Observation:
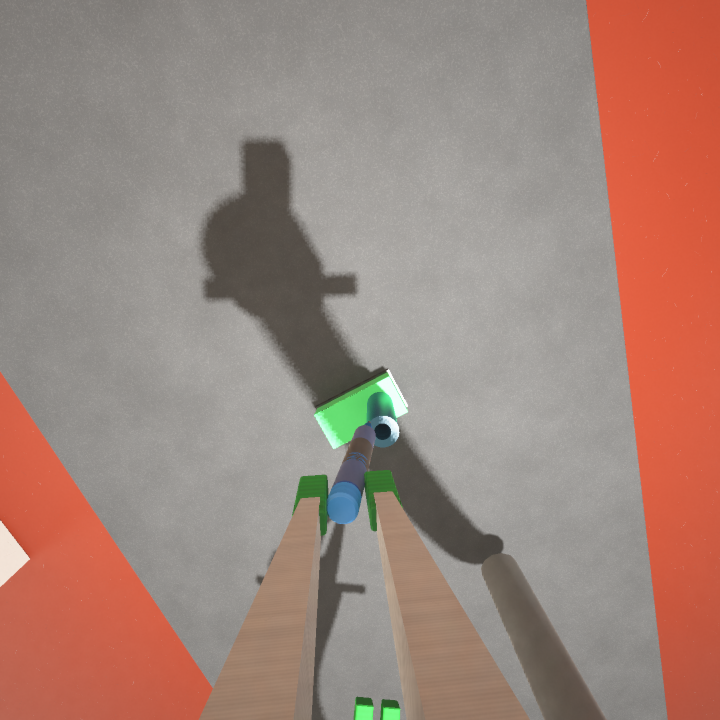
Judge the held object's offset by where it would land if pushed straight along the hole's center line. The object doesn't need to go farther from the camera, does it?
Yes, it does.

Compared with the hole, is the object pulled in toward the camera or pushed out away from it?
Pulled in

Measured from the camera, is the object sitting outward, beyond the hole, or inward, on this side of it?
Inward

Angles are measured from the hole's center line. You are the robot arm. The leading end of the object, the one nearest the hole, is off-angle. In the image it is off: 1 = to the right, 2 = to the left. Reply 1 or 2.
1

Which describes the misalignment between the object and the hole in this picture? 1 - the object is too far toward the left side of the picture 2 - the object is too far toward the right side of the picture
1

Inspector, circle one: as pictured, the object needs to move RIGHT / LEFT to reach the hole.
Right

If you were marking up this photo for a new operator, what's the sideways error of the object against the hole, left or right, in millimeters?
Left, 8.5 mm
